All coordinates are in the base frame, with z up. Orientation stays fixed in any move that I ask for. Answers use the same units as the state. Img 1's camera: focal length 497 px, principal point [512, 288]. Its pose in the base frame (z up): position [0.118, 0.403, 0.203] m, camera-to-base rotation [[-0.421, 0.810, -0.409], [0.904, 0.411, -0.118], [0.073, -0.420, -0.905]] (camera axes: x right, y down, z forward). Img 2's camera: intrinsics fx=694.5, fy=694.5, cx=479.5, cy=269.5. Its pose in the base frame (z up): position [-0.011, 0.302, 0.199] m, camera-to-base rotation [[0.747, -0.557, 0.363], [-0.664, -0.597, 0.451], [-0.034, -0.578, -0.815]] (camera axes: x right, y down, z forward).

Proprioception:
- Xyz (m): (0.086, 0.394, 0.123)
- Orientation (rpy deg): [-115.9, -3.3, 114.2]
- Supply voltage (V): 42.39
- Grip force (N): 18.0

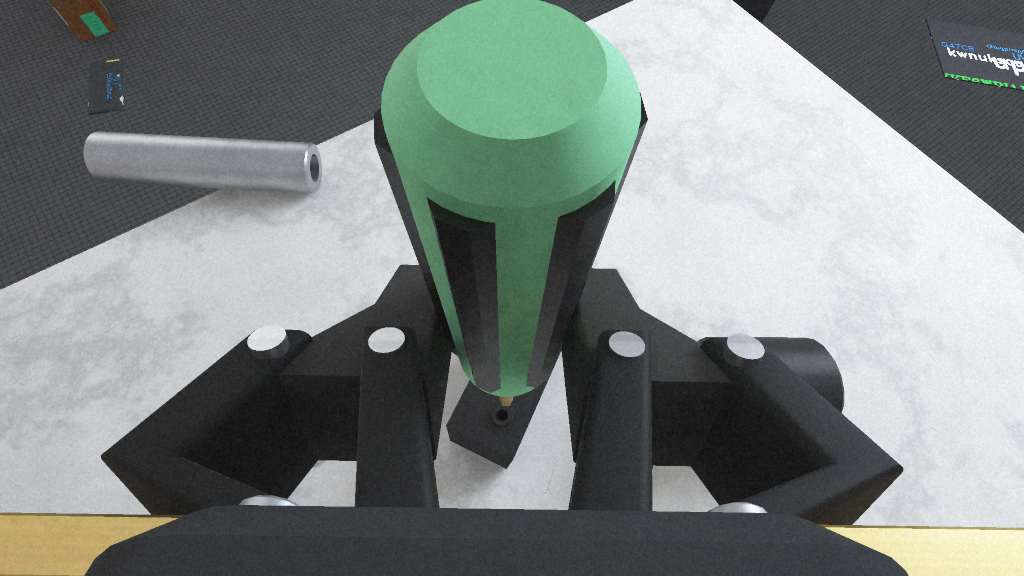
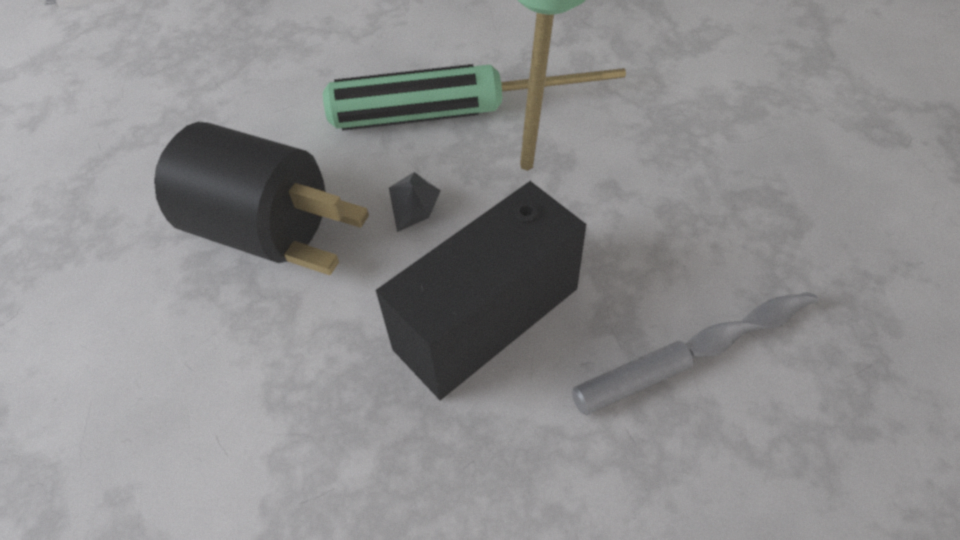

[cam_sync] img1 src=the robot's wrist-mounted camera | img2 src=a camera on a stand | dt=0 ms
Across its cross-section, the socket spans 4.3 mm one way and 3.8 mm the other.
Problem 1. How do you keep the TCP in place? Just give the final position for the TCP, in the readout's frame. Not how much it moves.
(0.086, 0.394, 0.123)

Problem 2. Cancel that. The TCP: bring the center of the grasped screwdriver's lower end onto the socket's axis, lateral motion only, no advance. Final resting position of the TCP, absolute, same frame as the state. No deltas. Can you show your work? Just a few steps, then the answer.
Now at (0.086, 0.394, 0.123)
Move by (0.001, 0.000, 0.000)
x: 0.086 + 0.001 = 0.087
y: 0.394 + 0.000 = 0.394
z: 0.123 + 0.000 = 0.123
Answer: (0.087, 0.394, 0.123)
